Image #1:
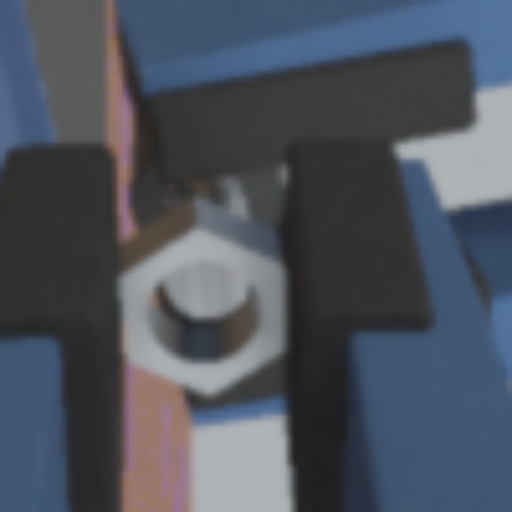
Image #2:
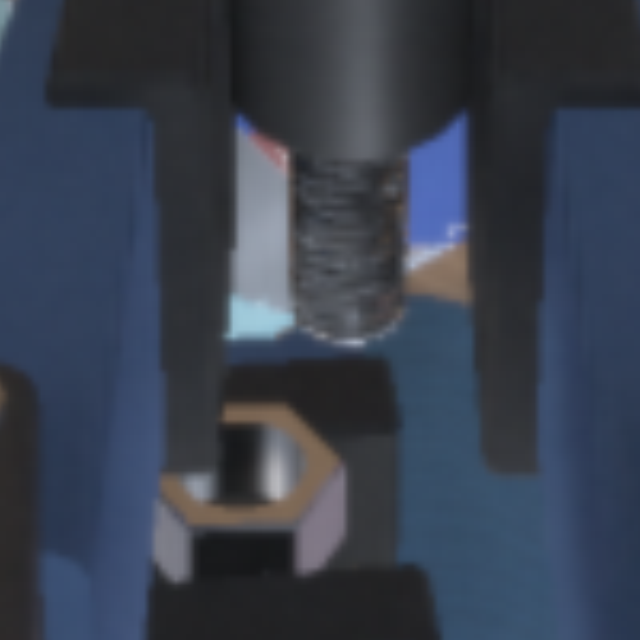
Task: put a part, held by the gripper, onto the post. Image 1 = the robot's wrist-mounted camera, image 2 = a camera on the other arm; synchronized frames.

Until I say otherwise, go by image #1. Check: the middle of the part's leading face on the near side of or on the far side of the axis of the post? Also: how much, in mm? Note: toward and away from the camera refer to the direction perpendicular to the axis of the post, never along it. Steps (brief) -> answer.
Image #1: leading end at [200, 276], post at [207, 281]
Image #2: leading end at [240, 463], post at [347, 306]
Let g be the gap along the axis, d the offset away from image #1's camera, and s the offset to the right in image #1
s ≈ -0.4 mm
In image #1 it looks -0.3 mm out along the axis: 0.44 g + 0.9 d = -0.3
In image #2 it looks 8.2 mm out along the axis: 0.76 g - 0.08 d + 0.64 s = 8.2
Solving: g = 10.5 mm, d = -5.5 mm
So: Near side, 5.5 mm
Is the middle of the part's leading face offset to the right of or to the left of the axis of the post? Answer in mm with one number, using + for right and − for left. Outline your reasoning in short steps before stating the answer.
Leading end at [200, 276], post at [207, 281]
Gap along the axis ≈ 10.6 mm
Pushed straight on, it lands at [200, 206]
Its miss has a component of 6.3 px left
Scale that way ≈ 15.07 px/mm
Offset = 6.3 / 15.07 = 0.4 mm
So: -0.4
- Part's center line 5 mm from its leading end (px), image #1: [204, 312]
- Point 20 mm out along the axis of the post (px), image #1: [209, 430]
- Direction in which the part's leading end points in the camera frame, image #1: [-0.03, -0.46, 0.89]
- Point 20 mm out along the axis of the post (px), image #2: [344, 588]
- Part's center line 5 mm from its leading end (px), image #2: [241, 534]
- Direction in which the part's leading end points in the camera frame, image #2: [0.01, -0.83, -0.56]
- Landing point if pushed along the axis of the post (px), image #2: [237, 308]
